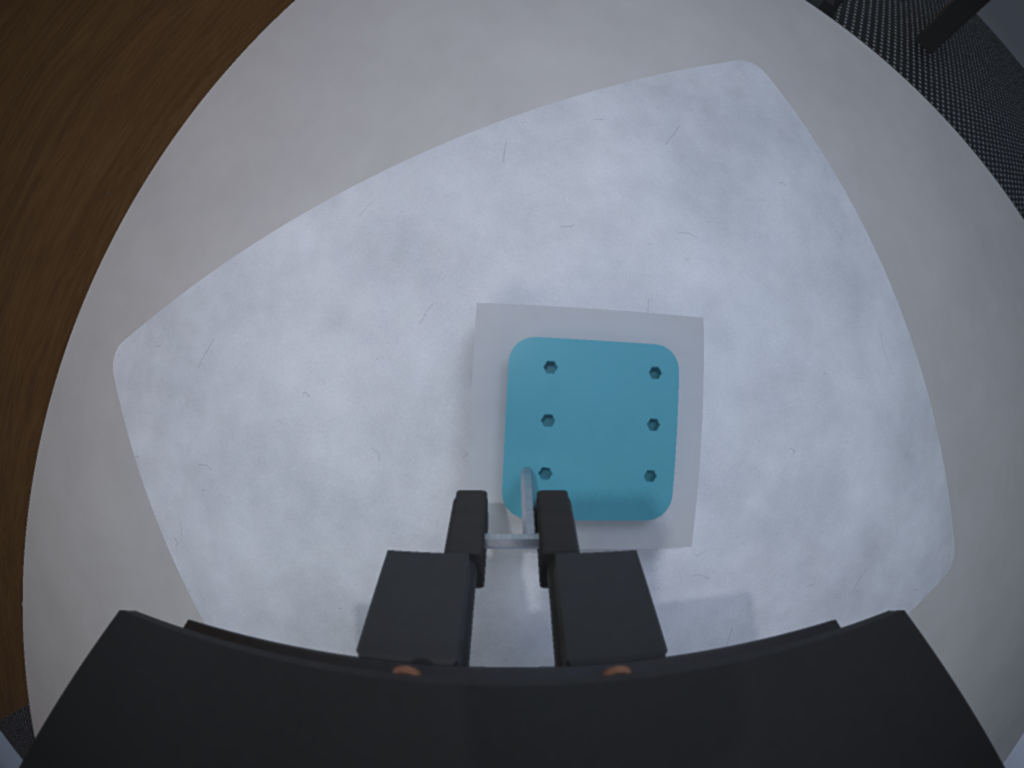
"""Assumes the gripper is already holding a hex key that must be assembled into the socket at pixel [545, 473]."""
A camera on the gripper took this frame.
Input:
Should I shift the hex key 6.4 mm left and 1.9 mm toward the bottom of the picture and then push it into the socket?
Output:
No. That move goes the wrong way. Tilt the hex key's back end 25.1° toward the top of the picture, pivoting on its tip. Twist it 2.7° clockwise, as seen from its back end. Move the hex key 6.4 mm right and 1.9 mm toward the bottom of the picture. Then guide it straight in.
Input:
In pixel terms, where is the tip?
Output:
(527, 471)
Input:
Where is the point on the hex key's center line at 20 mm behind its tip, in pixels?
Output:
(529, 509)
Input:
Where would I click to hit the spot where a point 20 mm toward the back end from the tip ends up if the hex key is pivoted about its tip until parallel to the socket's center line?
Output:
(528, 481)
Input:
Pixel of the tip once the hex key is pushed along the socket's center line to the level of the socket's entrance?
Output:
(526, 468)
